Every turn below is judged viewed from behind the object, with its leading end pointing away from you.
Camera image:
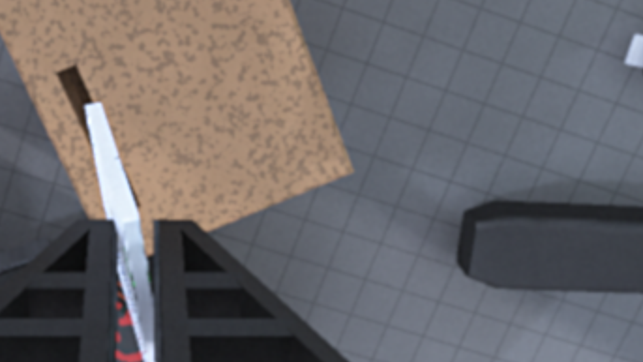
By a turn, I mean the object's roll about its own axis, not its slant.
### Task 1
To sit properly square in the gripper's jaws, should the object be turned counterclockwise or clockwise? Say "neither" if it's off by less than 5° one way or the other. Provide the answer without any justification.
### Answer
clockwise
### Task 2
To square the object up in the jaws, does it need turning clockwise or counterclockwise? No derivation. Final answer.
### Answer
clockwise
